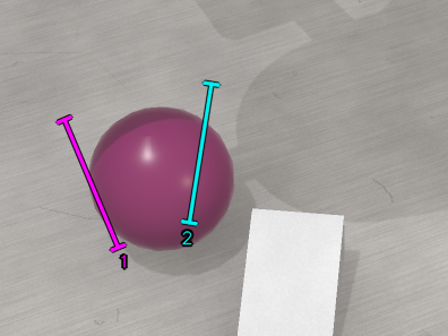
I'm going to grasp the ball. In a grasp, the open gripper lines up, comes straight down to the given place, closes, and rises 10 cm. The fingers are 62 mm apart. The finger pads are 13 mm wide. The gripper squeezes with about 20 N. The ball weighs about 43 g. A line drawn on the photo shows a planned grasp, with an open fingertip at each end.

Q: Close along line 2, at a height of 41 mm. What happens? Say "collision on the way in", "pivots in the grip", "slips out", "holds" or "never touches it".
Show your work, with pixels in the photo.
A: Open fingertips: [189, 222] and [211, 83]
Way in: clear.
The fingers overlap it by 8 mm from their tips.
They meet a corner or a slope.
That's too steep for friction to hold.
Answer: slips out
